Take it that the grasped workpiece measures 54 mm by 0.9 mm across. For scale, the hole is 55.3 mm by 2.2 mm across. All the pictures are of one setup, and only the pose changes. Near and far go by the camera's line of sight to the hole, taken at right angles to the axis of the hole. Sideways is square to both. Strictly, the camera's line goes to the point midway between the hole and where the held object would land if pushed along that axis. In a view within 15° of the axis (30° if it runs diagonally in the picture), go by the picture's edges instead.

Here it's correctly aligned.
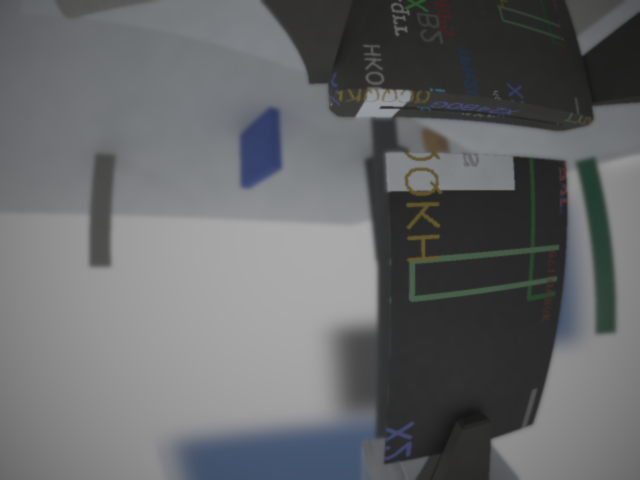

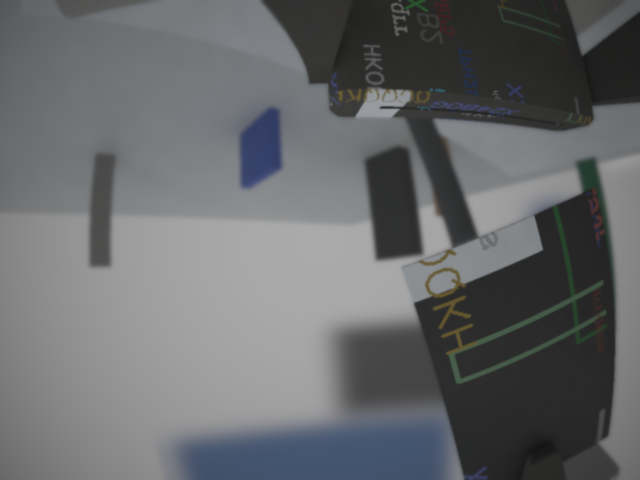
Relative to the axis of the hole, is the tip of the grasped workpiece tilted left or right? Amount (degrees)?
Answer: Left, 17°
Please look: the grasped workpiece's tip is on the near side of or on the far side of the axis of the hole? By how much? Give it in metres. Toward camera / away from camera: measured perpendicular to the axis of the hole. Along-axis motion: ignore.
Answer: Near side, 0.006 m
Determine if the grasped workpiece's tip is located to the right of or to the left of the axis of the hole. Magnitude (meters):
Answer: Right, 0.004 m
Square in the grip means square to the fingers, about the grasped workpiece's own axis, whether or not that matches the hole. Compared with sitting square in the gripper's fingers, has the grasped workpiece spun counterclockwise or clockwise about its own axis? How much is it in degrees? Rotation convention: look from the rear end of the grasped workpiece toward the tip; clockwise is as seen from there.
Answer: 0°
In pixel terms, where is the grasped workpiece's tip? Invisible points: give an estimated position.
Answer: (510, 224)
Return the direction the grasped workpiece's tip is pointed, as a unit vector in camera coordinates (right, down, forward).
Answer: [-0.37, -0.93, -0.05]

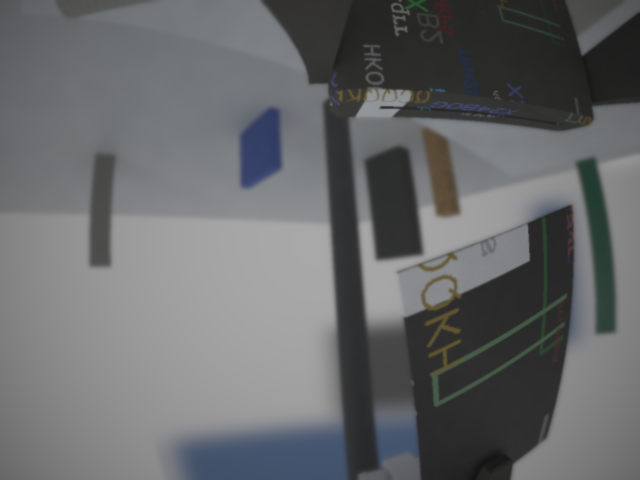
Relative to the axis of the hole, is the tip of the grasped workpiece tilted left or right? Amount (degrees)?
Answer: Left, 6°
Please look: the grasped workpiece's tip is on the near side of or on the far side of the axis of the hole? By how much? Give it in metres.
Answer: Near side, 0.012 m
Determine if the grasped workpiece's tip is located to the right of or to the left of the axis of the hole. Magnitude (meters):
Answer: Right, 0.003 m
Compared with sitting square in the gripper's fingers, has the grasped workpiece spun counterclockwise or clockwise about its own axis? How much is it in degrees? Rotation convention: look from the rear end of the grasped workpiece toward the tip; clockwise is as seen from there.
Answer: 0°
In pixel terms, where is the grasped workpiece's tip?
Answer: (507, 230)
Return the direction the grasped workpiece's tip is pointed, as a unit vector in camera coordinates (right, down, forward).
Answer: [-0.23, -0.95, -0.20]

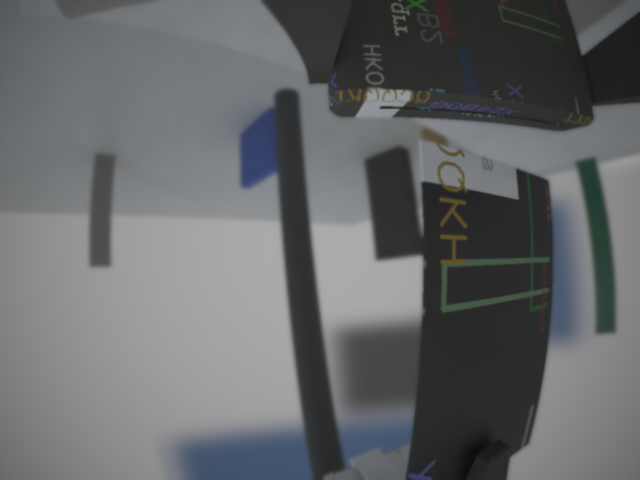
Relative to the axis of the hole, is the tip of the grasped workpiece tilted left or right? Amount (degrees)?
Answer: Left, 2°
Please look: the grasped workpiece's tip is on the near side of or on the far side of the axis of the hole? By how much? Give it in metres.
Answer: Far side, 0.002 m
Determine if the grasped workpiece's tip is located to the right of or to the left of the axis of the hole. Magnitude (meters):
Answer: Right, 0.002 m
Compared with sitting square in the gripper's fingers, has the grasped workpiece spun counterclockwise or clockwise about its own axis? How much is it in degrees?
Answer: 0°
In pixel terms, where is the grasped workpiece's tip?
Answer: (500, 162)
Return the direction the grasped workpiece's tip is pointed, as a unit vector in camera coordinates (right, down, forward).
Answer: [0.01, -1.00, 0.05]

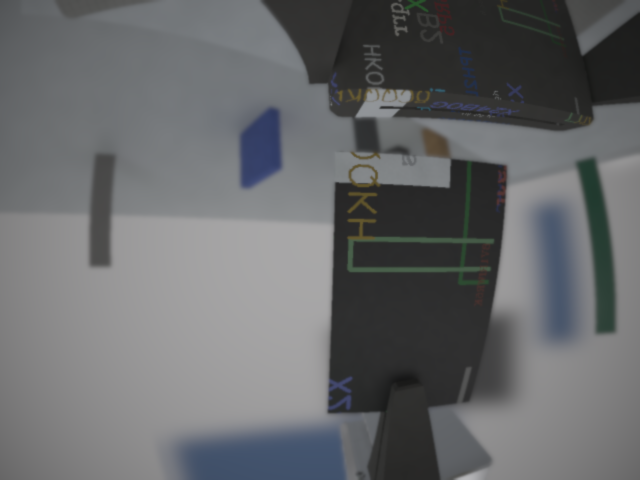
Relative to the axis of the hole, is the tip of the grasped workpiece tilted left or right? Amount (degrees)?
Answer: Right, 5°
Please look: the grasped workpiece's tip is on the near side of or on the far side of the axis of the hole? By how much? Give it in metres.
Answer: Far side, 0.012 m
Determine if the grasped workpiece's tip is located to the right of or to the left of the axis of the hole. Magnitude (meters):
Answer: Left, 0.017 m
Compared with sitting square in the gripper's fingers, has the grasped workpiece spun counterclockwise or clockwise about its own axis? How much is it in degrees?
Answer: Counterclockwise, 1°
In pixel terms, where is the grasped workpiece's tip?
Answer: (429, 156)
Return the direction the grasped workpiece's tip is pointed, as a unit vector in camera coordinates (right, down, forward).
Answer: [0.02, -0.98, -0.18]

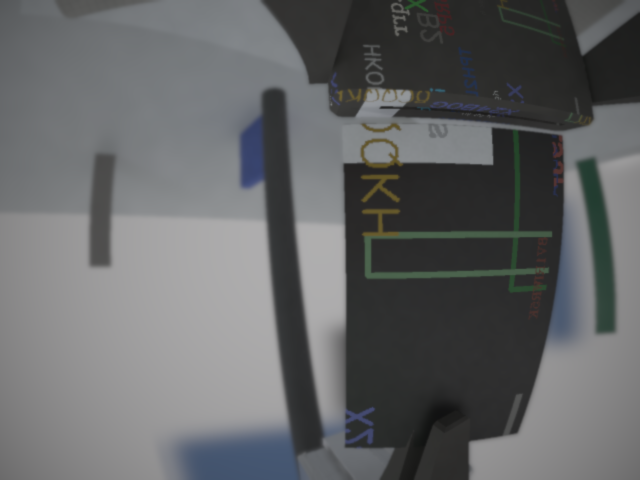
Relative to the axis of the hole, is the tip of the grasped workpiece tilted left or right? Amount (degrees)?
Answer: Right, 2°
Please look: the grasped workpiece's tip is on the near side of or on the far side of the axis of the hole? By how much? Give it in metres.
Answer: Near side, 0.009 m
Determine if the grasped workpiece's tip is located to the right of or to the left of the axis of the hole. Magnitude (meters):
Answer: Left, 0.006 m
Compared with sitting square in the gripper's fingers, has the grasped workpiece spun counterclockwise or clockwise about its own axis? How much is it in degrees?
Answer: Counterclockwise, 31°
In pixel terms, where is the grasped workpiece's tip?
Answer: (464, 125)
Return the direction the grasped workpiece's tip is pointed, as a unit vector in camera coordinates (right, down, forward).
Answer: [-0.03, -0.99, -0.16]

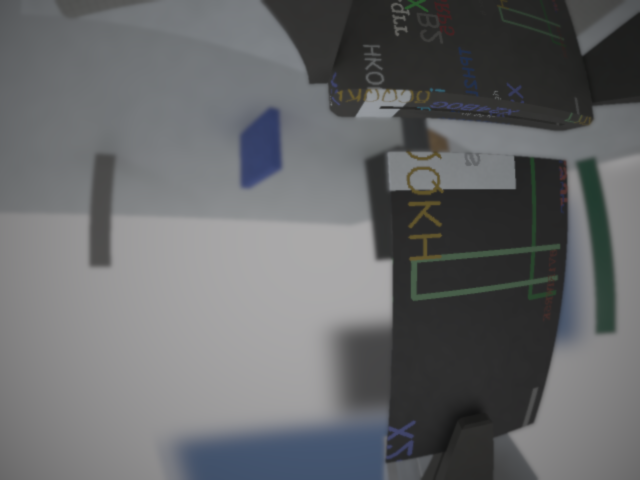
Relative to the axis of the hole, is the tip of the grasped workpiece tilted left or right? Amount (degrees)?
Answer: 0°
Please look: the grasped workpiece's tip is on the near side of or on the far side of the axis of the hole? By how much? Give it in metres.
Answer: 0.000 m
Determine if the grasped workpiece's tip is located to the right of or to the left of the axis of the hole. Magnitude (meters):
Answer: 0.000 m
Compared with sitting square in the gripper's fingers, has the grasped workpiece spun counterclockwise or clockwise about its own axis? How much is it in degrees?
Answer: Clockwise, 7°
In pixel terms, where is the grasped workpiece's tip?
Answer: (492, 153)
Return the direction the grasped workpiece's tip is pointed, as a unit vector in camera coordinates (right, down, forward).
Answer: [-0.05, -0.99, -0.12]

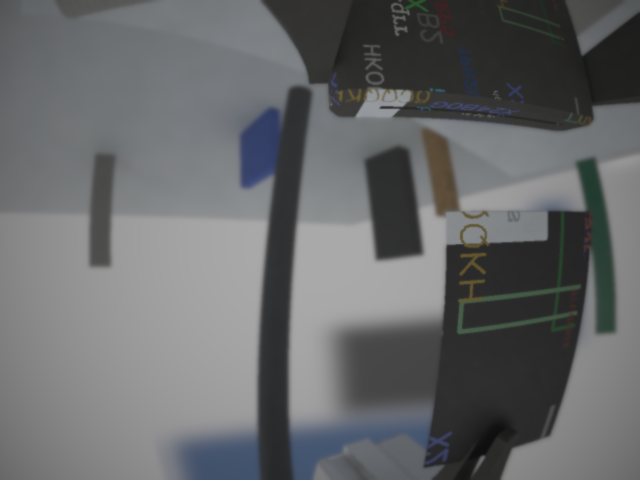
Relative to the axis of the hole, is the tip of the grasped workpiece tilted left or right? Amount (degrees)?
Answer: 0°
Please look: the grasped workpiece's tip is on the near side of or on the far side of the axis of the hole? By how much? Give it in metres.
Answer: Far side, 0.016 m
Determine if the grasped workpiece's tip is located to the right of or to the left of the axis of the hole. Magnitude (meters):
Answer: Right, 0.010 m
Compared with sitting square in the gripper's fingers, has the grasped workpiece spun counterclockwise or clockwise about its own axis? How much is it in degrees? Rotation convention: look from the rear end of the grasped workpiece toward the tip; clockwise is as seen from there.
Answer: Counterclockwise, 30°
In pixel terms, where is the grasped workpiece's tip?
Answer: (530, 210)
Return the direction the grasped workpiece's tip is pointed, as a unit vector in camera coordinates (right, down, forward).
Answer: [-0.04, -0.99, -0.10]
